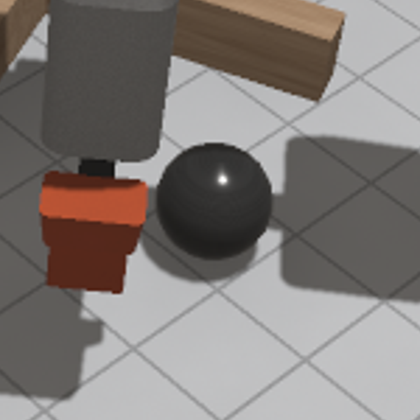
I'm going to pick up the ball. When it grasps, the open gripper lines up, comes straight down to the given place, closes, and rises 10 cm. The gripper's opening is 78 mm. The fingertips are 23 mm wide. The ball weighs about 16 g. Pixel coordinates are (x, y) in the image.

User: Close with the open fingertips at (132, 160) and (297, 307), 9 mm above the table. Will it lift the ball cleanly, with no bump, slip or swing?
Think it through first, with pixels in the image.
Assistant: Way in: clear.
The fingers overlap it by 28 mm from their tips.
Width at the pads: 36 mm
Once gripped, the pads press on it head-on.
Weight: about 16 g
Center of mass: (214, 201), 3 mm horizontally from the middle of where it's gripped
The pads can hold that.
Answer: Yes
